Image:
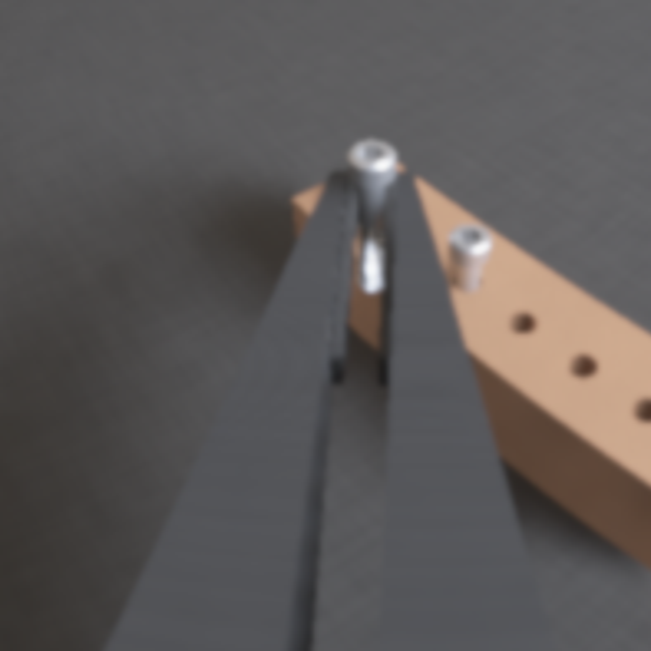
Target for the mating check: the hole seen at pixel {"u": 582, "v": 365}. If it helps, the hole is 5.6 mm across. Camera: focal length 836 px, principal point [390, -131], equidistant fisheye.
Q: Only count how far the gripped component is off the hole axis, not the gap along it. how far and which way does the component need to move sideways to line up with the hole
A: 39.4 mm right
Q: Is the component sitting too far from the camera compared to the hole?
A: Yes
